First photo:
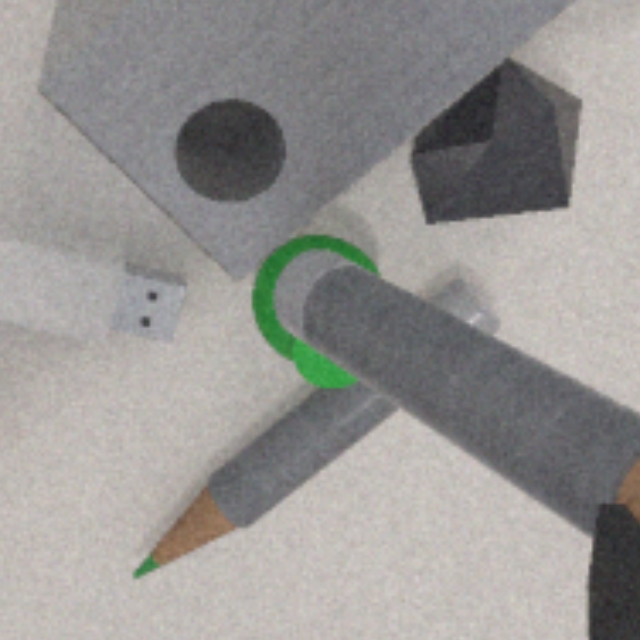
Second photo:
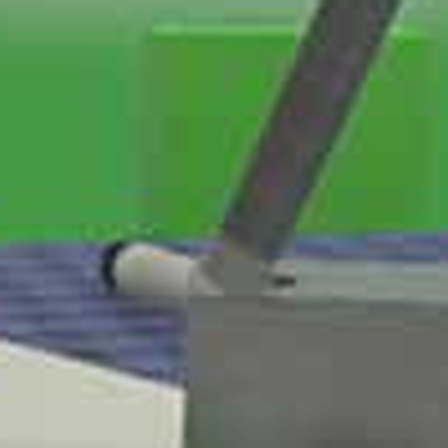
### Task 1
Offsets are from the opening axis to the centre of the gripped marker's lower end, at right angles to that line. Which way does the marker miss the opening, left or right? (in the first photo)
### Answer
right
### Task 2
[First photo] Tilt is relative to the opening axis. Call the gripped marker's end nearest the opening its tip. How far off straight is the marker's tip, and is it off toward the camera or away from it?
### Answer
5°, away from the camera
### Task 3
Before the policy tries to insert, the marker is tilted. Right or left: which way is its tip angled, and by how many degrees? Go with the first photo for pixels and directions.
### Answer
Left, 23 degrees
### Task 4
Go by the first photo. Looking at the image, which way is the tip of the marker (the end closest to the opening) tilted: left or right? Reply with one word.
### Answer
left
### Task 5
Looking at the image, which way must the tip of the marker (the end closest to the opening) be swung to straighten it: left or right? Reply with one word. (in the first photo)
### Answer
right
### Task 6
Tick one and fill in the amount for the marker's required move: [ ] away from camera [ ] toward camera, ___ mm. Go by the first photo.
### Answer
Toward camera, 20.5 mm
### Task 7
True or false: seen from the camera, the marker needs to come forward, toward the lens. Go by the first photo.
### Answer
True
